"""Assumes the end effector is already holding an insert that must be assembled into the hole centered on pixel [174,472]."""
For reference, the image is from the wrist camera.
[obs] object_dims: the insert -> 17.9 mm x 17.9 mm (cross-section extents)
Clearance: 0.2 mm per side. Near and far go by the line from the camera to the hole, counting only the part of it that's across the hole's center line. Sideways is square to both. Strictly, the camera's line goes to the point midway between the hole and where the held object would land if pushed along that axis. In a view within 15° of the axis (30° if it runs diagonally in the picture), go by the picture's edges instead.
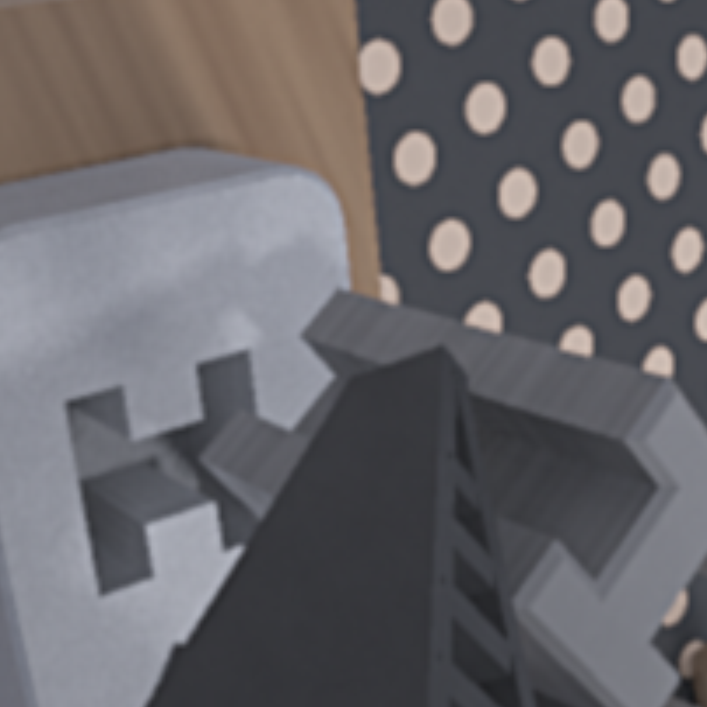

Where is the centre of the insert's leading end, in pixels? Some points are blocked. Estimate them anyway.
(327, 436)
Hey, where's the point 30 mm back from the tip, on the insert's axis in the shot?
(585, 539)
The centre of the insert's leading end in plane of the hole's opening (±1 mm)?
No
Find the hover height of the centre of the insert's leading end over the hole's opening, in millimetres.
13 mm
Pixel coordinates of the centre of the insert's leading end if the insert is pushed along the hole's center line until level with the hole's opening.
(243, 400)
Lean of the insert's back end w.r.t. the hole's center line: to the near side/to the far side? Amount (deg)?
0.0 degrees
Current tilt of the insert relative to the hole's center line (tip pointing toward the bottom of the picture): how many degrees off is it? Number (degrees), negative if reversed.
0.1
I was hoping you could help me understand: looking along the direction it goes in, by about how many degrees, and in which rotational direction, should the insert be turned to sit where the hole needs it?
35.0° clockwise
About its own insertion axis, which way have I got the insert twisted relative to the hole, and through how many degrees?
Counterclockwise, through 35.0 degrees.
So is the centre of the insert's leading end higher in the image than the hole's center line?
Yes
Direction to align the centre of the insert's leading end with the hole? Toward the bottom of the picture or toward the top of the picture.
Down
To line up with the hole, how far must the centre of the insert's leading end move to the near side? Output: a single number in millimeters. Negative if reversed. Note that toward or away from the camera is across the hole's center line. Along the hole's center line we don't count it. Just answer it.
3
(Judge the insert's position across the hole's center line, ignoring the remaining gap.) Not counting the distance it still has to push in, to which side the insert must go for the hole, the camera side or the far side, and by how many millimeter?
To the camera side, 3 mm.
